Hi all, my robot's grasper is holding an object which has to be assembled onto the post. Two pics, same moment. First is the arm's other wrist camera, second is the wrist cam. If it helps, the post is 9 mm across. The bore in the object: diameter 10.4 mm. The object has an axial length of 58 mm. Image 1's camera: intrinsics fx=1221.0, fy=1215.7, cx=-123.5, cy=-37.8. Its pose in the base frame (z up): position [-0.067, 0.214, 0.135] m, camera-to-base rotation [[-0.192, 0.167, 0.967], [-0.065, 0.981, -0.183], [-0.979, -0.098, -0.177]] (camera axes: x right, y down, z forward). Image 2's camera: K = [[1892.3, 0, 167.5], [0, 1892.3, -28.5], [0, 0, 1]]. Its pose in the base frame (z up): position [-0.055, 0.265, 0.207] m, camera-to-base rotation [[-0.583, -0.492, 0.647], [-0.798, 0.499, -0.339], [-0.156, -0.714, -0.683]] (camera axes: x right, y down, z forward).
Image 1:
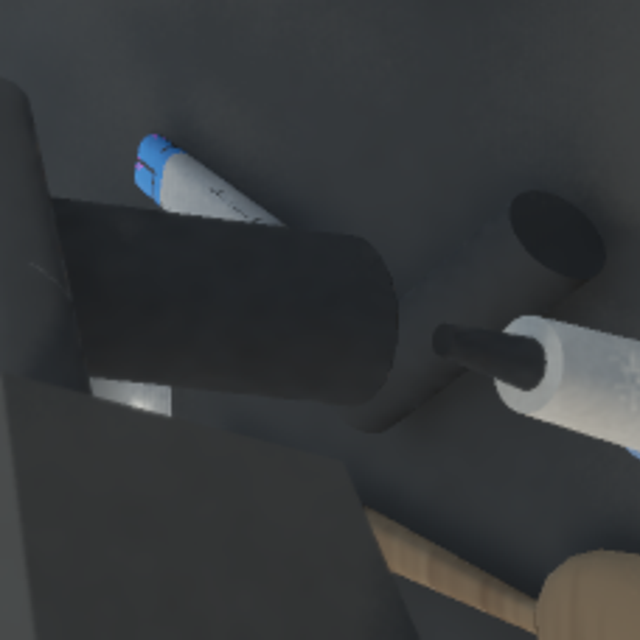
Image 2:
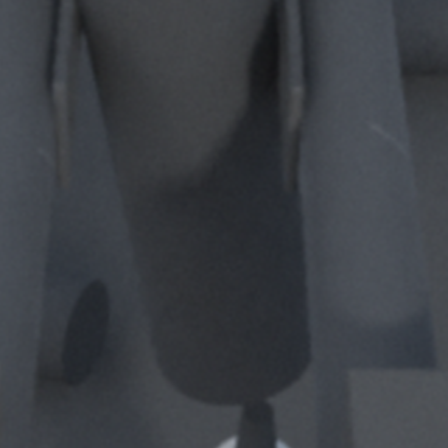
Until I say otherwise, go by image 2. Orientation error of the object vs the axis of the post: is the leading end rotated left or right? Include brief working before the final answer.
Leading end at (235, 340)
30 mm back along its center line: (191, 83)
If it were straight, that would be at (248, 67)
The difference has a component of 55.5 px left
At about 13.37 px/mm, that's 55.5 / 13.37 = 4.2 mm
Its tail end leans asin(4.2 / 30) = 8° that way, so its leading end points right
So: right
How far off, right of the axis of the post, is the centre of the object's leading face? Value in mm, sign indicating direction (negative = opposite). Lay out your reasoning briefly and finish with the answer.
Leading end at (235, 340), post at (258, 411)
Gap along the axis ≈ 6.3 mm
Pushed straight on, it lands at (233, 390)
Its miss has a component of 25.4 px left
Scale that way ≈ 11.63 px/mm
Offset = 25.4 / 11.63 = 2.2 mm
So: -2.2
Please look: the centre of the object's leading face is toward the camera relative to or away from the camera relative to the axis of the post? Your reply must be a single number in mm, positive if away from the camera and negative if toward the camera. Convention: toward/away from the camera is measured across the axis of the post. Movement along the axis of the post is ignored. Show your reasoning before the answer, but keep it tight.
Image 2: leading end at (235, 340), post at (258, 411)
Image 1: leading end at (353, 319), post at (442, 339)
Let g be the gap along the axis, d the offset away from image 2's camera, and s the offset to the right in image 2
s ≈ -2.2 mm
In image 2 it looks 5.7 mm out along the axis: 0.64 g + 0.76 d + 0.01 s = 5.7
In image 1 it looks 0.4 mm across the axis (down is positive): -0.6 d - 0.8 s = 0.4
Solving: g = 6.2 mm, d = 2.3 mm
So: +2.3
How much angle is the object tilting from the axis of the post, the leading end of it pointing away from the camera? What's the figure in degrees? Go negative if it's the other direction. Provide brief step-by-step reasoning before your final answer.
Leading end at (235, 340)
30 mm back along its center line: (191, 83)
If it were straight, that would be at (248, 67)
The difference has a component of 15.3 px toward the camera
At about 8.61 px/mm, that's 15.3 / 8.61 = 1.8 mm
Its tail end leans asin(1.8 / 30) = 3° that way, so its leading end points away from the camera
So: +3
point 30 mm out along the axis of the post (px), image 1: (109, 244)
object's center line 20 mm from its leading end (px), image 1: (127, 292)
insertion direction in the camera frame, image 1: [0.95, 0.29, 0.14]
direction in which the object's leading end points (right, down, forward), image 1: [0.98, 0.15, 0.12]
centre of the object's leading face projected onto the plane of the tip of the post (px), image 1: (418, 338)
